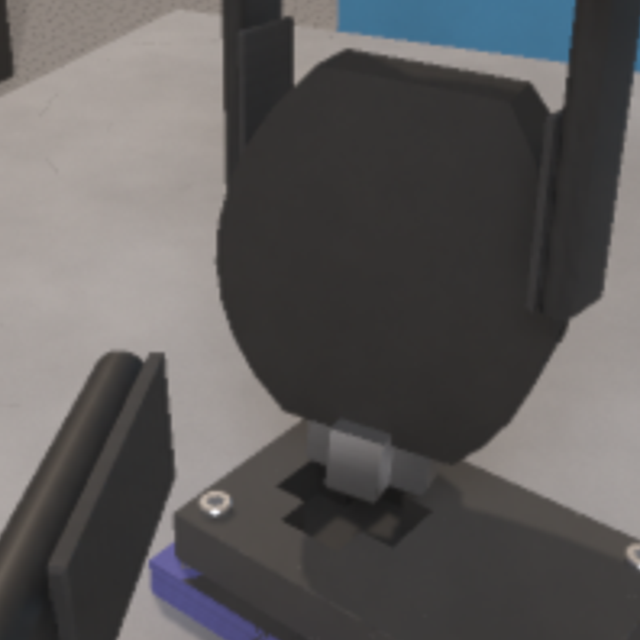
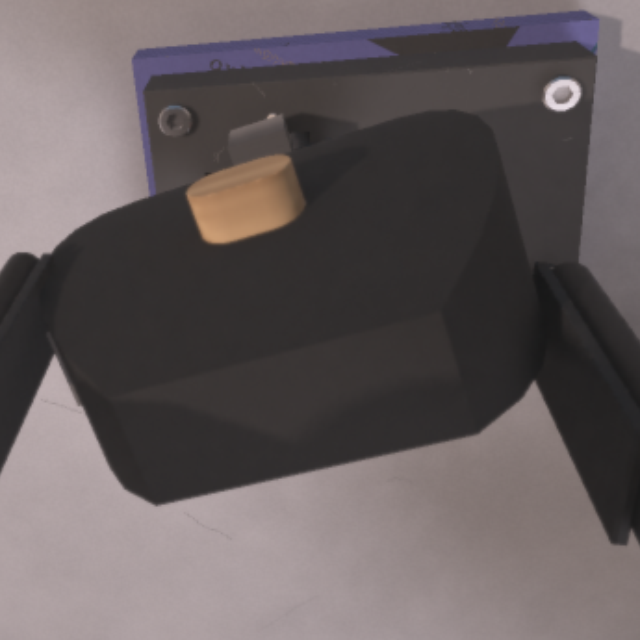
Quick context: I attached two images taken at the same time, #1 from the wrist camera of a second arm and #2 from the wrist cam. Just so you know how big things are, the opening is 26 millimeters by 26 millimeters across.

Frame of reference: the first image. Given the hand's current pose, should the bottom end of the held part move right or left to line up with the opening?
Left

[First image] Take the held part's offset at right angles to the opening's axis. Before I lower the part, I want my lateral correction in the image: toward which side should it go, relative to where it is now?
The left.

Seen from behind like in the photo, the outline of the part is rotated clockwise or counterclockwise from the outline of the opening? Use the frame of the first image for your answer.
counterclockwise

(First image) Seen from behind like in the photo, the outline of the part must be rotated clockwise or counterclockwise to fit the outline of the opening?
clockwise

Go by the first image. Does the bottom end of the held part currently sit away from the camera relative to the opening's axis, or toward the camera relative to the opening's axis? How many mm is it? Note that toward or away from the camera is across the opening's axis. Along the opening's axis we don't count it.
Away, 5 mm

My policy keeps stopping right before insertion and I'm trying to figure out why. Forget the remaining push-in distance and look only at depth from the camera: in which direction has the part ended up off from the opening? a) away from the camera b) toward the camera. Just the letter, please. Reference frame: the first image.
a

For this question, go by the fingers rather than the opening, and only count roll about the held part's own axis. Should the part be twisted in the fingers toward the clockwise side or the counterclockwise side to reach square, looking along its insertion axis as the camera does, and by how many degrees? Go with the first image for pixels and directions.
the clockwise side, 18.1 degrees

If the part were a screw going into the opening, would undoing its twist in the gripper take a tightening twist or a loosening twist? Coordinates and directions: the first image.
It would take a tightening twist of 18.1 degrees.

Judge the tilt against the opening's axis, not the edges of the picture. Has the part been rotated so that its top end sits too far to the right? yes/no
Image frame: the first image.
yes

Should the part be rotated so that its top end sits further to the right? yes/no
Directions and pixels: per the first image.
no

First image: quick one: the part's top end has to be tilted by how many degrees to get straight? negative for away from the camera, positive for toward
+3.5°

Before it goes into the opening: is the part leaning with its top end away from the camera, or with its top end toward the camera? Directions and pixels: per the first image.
away
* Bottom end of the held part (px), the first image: (373, 464)
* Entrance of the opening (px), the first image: (353, 498)
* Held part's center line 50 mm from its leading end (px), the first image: (405, 212)
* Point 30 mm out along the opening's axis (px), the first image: (356, 358)
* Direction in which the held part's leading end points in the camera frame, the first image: [-0.06, 0.90, 0.42]
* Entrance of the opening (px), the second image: (278, 200)
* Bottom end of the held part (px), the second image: (276, 180)
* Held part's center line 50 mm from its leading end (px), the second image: (282, 304)
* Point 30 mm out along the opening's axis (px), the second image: (277, 281)
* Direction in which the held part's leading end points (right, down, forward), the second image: [0.14, -0.31, 0.94]
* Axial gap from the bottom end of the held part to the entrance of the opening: 4 mm
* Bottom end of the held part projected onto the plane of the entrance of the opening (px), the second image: (276, 171)
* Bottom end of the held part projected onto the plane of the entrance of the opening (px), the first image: (372, 483)

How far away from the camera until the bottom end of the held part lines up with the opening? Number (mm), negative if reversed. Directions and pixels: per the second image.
+6

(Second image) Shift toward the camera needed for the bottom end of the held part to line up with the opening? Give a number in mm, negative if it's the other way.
-6
